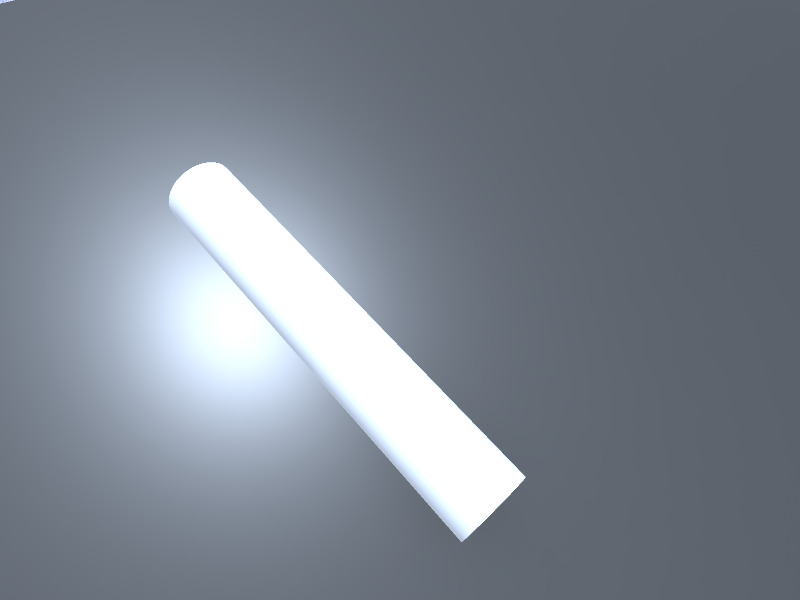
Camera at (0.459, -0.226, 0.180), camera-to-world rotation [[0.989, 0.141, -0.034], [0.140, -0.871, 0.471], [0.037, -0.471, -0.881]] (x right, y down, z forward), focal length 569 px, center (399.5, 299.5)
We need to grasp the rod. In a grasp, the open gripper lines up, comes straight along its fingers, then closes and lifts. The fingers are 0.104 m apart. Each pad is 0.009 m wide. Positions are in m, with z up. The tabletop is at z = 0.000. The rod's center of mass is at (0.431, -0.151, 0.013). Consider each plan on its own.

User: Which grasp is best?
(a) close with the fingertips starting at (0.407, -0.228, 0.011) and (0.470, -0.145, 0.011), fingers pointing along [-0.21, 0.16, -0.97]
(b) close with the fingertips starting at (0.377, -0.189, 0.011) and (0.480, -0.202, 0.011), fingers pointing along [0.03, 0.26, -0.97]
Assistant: (a)

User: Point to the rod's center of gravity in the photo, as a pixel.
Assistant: (328, 329)
